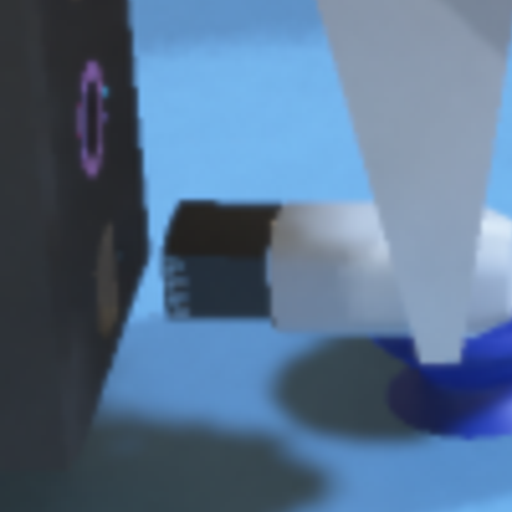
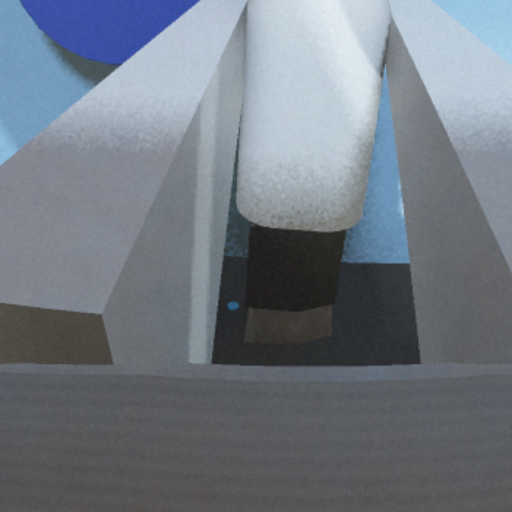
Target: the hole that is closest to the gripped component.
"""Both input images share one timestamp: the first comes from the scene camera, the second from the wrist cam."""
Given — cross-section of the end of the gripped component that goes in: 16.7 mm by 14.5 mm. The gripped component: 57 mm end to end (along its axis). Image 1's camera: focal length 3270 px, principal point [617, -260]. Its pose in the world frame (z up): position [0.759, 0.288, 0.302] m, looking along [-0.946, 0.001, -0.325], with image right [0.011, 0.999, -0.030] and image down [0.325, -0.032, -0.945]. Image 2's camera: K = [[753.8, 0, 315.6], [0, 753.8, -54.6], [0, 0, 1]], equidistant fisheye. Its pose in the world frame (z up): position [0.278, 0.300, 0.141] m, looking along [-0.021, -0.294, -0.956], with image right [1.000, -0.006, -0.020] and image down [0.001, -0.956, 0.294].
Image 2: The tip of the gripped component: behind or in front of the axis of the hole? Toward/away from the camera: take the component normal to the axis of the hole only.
In front

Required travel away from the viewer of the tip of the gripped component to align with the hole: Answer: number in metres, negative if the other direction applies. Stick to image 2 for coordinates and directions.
0.003

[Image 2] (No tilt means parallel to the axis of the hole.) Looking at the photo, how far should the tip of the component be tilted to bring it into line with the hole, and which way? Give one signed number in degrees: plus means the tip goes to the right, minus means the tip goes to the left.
3°

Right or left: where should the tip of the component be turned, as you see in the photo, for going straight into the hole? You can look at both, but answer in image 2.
right
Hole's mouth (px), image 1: [106, 284]
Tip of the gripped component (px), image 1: [172, 265]
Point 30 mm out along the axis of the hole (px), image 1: [285, 282]
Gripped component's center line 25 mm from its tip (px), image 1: [320, 268]
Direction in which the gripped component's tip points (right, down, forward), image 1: [-1.00, 0.00, 0.09]
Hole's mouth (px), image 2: [290, 310]
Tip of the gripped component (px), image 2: [291, 278]
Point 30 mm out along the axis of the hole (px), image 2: [293, 178]
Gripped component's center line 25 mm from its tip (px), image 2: [303, 158]
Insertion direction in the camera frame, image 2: [-0.04, 0.95, 0.29]
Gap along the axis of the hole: 0.011 m
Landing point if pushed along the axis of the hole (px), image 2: [290, 323]
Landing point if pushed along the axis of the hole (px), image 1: [105, 266]
